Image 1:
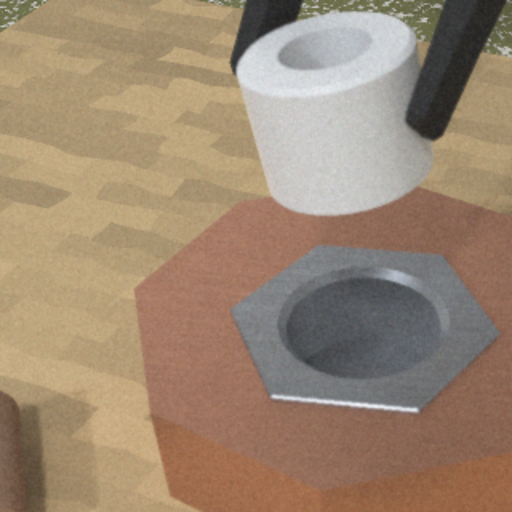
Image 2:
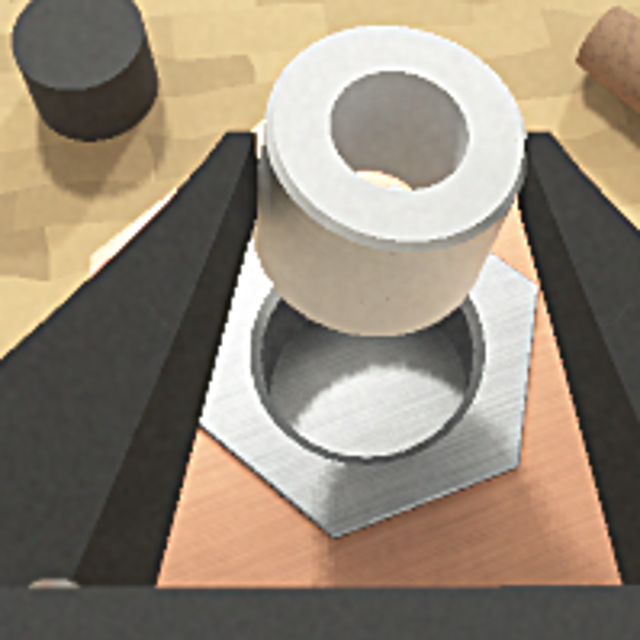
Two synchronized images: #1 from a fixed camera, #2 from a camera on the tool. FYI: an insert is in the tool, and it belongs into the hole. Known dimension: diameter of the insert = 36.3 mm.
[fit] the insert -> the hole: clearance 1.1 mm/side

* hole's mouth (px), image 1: (363, 319)
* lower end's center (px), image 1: (350, 168)
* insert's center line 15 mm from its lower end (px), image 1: (336, 104)
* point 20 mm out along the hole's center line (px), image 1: (362, 254)
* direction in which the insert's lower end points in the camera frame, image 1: [0.16, 0.73, 0.66]
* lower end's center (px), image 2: (369, 226)
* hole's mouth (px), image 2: (367, 347)
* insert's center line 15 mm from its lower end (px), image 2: (385, 175)
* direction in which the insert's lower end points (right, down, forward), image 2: [-0.16, 0.54, 0.83]
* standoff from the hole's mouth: 44.1 mm
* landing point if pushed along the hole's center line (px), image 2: (372, 336)
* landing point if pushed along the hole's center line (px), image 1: (355, 323)
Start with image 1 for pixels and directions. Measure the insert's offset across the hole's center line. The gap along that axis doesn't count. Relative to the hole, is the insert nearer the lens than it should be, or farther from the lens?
Nearer
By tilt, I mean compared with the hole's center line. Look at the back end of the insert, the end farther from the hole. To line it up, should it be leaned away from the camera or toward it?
Toward it
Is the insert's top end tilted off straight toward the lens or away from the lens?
Away from the lens, 3 degrees.
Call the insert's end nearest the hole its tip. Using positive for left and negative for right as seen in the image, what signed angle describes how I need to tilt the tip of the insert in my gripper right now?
9°
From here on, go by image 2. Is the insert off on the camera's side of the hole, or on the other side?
the other side
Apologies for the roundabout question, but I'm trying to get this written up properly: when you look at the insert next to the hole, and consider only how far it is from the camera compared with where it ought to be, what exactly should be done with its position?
Move it closer to the camera
